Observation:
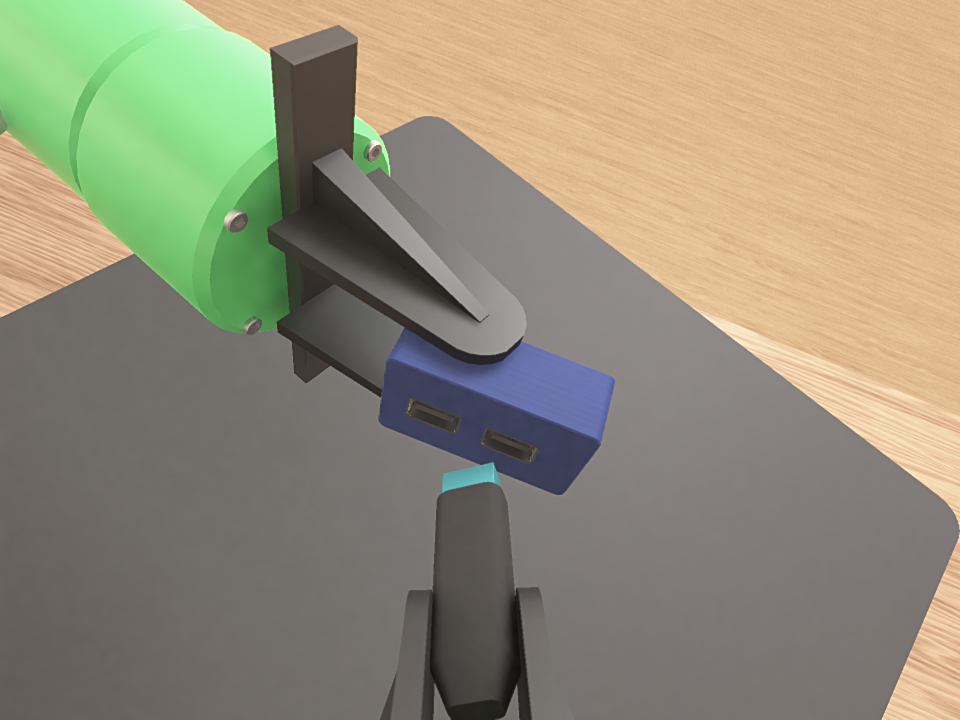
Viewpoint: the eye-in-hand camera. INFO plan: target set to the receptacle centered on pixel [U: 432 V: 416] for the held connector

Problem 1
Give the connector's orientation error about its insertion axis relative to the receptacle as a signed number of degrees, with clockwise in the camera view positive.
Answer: -30°

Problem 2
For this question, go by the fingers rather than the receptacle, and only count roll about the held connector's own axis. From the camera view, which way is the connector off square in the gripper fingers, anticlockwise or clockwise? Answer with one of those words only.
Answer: anticlockwise

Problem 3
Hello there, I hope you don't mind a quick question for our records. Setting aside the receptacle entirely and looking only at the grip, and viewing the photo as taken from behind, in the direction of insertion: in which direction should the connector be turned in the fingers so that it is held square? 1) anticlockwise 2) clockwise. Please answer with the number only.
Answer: 2

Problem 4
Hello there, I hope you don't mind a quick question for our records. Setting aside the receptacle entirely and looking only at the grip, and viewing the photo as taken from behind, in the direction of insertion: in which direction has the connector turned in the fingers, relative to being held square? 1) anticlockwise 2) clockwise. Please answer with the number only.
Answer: 1

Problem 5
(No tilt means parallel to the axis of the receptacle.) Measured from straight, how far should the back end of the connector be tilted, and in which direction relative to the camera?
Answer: 21°, away from the camera

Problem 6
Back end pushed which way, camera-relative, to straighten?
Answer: Away from the camera.

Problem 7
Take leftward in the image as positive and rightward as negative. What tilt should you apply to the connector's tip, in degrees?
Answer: -14°

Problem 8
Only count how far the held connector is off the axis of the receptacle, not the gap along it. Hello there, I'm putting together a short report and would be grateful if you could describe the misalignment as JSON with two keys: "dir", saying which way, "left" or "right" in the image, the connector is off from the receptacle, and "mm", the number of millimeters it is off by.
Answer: {"dir": "right", "mm": 12}

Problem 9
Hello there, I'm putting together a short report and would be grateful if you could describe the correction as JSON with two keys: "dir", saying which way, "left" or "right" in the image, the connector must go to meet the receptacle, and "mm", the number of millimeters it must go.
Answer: {"dir": "left", "mm": 12}
